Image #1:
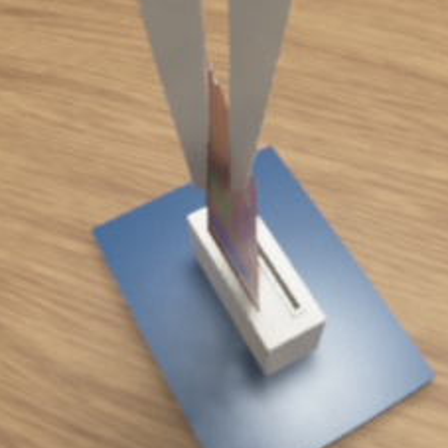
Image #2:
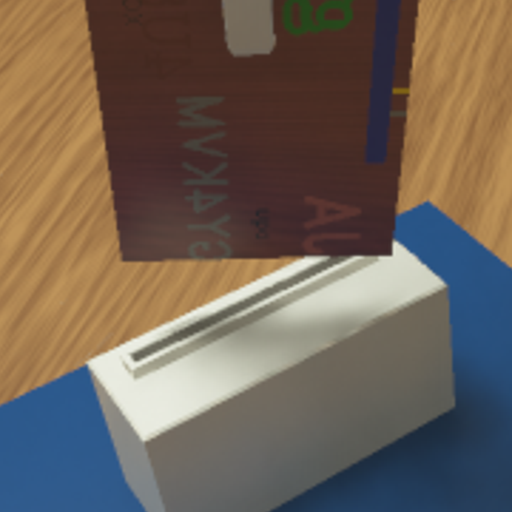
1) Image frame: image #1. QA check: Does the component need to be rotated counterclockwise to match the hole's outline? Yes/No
Yes
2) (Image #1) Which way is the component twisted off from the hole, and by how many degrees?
Clockwise, 29°
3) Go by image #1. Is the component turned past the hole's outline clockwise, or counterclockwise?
clockwise
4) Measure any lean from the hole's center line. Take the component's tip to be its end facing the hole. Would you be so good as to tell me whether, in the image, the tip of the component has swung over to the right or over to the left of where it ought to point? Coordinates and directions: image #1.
It has swung 9° over to the right.
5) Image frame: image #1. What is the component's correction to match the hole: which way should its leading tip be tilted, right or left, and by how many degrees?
Left, 9 degrees
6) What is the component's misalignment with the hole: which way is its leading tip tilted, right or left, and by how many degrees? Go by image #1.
Right, 9 degrees
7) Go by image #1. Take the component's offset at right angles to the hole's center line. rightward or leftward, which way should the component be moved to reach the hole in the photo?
rightward
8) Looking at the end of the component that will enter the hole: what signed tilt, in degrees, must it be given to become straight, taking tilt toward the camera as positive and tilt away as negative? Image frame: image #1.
8°
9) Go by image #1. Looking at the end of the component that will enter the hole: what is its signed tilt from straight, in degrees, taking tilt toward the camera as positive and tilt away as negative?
-8°
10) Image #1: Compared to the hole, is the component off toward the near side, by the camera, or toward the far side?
Toward the near side, 3.1 mm.
